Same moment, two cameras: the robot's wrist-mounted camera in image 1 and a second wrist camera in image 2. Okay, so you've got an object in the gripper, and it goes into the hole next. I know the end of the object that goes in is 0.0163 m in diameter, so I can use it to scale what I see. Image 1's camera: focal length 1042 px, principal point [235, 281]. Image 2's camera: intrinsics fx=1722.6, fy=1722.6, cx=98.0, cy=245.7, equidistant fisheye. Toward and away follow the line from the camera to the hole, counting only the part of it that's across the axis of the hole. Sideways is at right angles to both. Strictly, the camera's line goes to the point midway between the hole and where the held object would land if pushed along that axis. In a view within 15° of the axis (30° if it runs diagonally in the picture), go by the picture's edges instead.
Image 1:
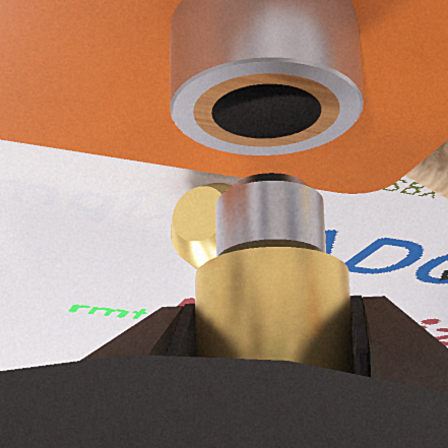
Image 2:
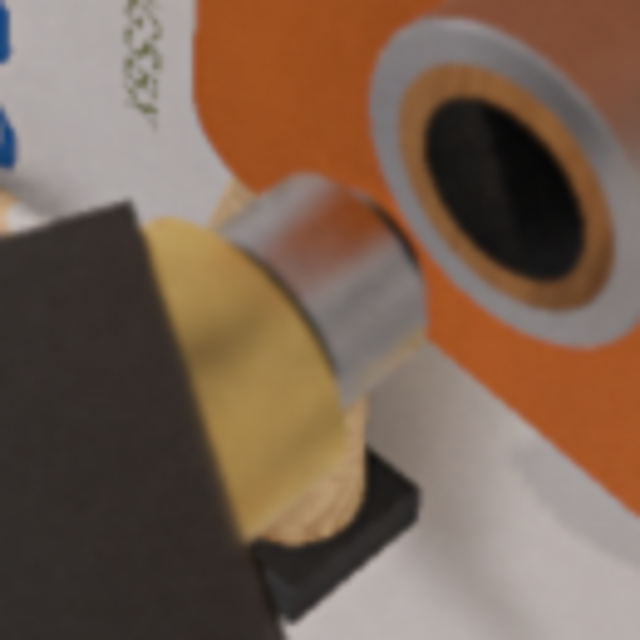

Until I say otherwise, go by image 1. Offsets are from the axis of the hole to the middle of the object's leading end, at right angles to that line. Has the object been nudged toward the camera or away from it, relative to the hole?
Away from it

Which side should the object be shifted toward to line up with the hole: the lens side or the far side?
the lens side

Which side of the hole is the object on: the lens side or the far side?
the far side
